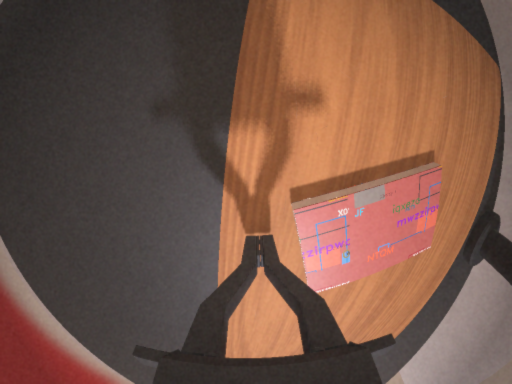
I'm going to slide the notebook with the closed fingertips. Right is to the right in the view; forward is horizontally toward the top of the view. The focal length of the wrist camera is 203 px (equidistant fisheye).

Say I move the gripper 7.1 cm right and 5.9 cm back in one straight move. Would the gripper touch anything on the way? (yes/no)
yes

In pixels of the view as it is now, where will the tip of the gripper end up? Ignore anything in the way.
[333, 288]

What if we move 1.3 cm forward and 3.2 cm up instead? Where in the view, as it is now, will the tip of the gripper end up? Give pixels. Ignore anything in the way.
[261, 254]
